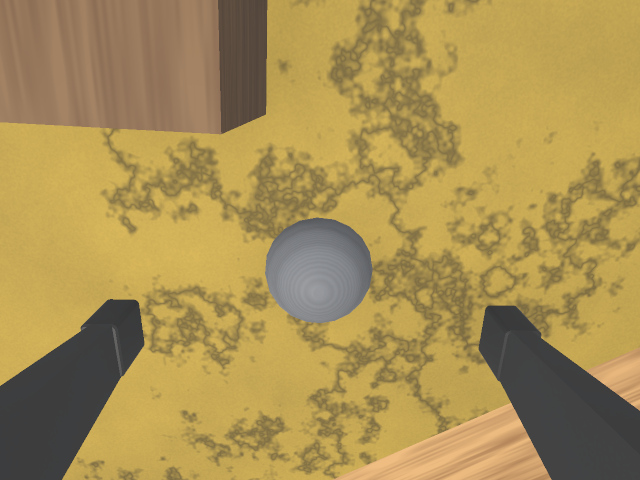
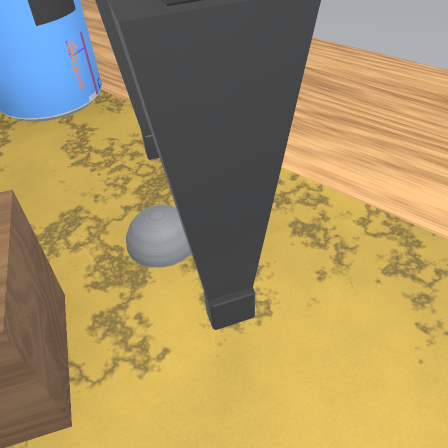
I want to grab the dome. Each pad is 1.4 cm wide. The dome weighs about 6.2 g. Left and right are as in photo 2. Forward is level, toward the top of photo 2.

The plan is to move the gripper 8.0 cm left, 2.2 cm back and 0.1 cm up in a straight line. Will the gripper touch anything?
Yes
